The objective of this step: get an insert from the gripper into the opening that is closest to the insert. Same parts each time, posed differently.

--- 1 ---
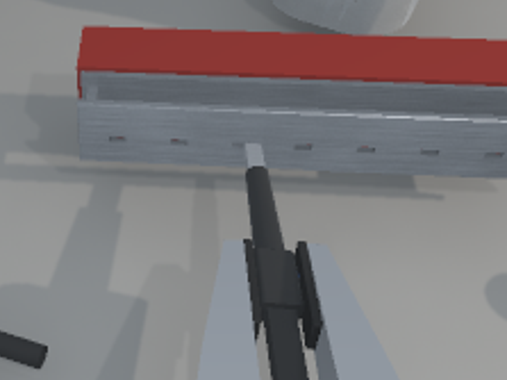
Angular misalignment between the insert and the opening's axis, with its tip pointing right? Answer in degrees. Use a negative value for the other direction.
-3
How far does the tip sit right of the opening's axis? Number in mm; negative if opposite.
3.2
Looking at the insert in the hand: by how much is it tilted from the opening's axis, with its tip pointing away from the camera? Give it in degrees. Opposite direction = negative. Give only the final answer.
5
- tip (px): (252, 145)
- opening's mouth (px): (240, 144)
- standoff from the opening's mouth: 0.3 mm

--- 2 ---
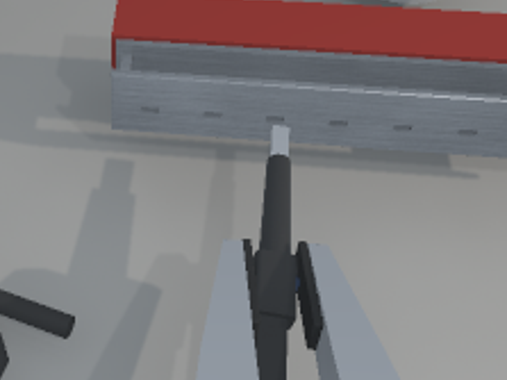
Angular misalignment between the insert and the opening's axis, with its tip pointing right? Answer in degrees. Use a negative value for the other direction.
2
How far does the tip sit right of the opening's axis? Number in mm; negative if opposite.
1.4
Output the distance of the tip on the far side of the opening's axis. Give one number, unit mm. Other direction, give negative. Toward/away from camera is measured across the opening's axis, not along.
-1.7
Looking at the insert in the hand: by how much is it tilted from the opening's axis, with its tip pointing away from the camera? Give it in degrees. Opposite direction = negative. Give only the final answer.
1
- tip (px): (280, 128)
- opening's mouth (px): (274, 119)
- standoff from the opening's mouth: 5.3 mm

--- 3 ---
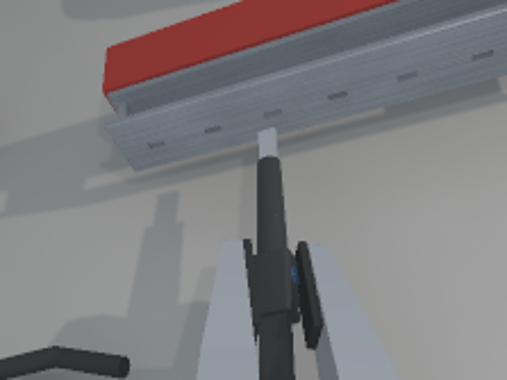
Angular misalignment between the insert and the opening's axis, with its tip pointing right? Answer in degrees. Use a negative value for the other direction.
1
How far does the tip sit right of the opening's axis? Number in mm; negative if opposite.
-1.9
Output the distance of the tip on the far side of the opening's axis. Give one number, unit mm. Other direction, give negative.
2.2
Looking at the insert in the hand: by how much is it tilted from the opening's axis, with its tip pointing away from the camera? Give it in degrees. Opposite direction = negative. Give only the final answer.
3
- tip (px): (267, 131)
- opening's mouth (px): (273, 113)
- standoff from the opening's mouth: 4.7 mm

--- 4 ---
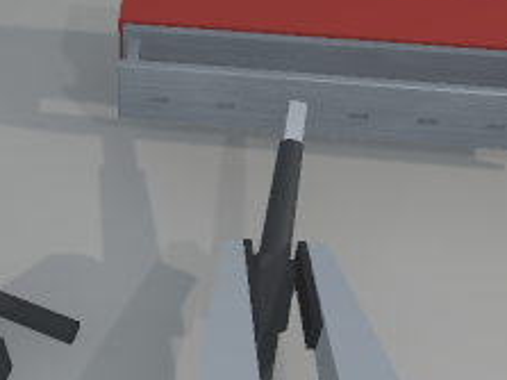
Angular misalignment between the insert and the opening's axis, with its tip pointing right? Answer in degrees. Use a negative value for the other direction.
7
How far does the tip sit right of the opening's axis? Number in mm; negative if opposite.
1.7
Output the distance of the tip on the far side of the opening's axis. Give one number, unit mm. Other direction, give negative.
-3.7
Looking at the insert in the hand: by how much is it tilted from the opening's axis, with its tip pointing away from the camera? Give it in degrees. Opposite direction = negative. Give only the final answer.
-8
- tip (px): (297, 103)
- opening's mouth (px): (291, 110)
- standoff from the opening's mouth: 0.4 mm

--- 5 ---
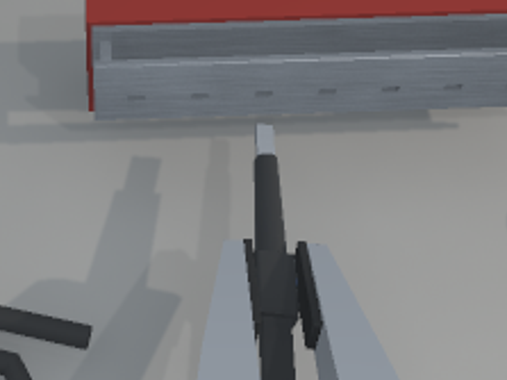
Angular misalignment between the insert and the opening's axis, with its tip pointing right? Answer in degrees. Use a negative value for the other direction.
5
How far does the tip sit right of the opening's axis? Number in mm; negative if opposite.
-1.7
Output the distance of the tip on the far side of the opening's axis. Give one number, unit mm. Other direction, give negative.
5.1
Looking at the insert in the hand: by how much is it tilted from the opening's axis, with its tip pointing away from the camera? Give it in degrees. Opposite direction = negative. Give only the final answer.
7
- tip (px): (263, 126)
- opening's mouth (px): (263, 93)
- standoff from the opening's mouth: 7.4 mm

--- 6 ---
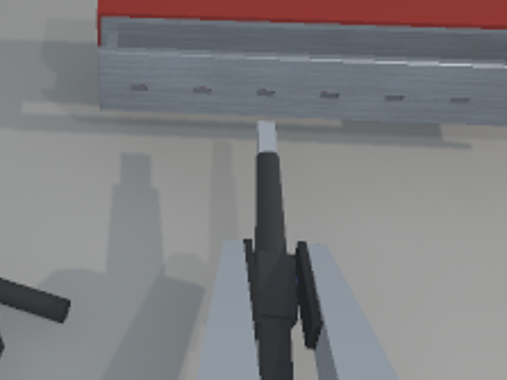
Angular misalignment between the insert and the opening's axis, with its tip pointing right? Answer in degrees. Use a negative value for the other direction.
1
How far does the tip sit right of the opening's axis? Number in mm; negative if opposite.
-0.4
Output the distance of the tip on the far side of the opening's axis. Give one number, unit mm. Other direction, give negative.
3.0
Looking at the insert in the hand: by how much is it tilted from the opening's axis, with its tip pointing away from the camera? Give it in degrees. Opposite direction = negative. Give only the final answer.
-2
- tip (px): (265, 123)
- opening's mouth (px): (265, 93)
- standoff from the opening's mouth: 8.8 mm

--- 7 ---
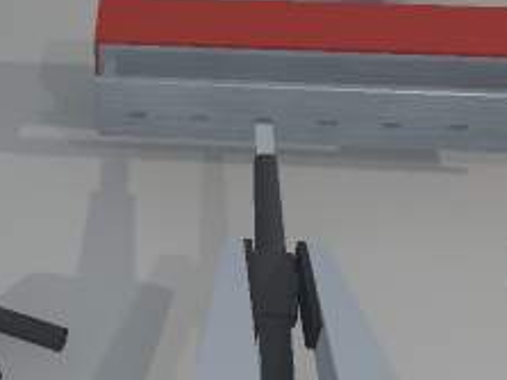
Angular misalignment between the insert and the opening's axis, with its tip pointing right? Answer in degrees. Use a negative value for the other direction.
0
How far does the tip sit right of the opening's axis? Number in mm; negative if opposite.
0.0
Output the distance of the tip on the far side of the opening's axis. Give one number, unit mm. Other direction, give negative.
0.0
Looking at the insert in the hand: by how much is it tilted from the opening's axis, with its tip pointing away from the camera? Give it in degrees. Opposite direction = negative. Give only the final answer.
0
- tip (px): (263, 126)
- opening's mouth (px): (262, 120)
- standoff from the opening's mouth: 2.5 mm
